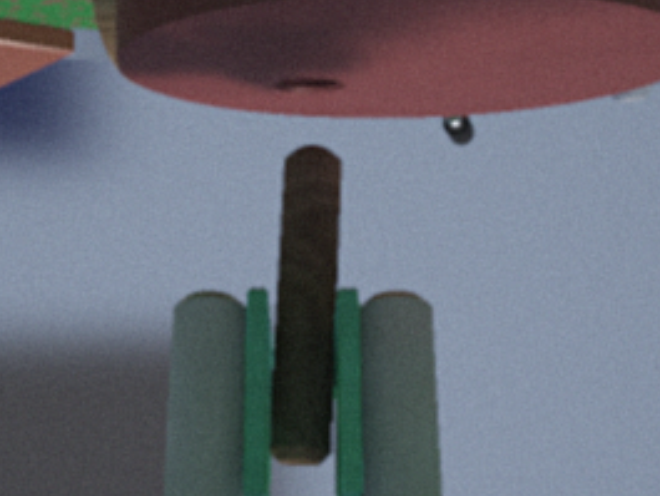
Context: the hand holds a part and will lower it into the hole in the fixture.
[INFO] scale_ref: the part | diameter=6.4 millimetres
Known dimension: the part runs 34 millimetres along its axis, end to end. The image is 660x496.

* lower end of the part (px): (313, 153)
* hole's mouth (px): (309, 86)
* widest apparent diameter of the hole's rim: 64 px
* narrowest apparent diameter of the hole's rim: 13 px
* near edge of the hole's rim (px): (309, 79)
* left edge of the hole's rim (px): (276, 86)
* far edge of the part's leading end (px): (313, 162)
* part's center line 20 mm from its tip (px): (305, 327)
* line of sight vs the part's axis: 62°
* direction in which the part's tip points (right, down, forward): [0.05, -0.96, 0.29]
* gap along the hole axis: 7 mm
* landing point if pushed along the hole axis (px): (313, 89)
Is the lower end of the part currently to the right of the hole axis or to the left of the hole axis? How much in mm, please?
0 mm
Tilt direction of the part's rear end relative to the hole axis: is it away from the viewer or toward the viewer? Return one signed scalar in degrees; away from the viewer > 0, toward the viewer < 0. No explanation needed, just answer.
-21
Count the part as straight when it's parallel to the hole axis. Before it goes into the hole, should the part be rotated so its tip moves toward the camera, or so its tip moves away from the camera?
It should be rotated so its tip moves toward the camera.
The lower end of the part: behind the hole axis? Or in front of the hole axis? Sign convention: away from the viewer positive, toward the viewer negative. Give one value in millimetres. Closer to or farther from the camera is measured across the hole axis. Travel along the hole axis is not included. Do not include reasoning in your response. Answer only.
2
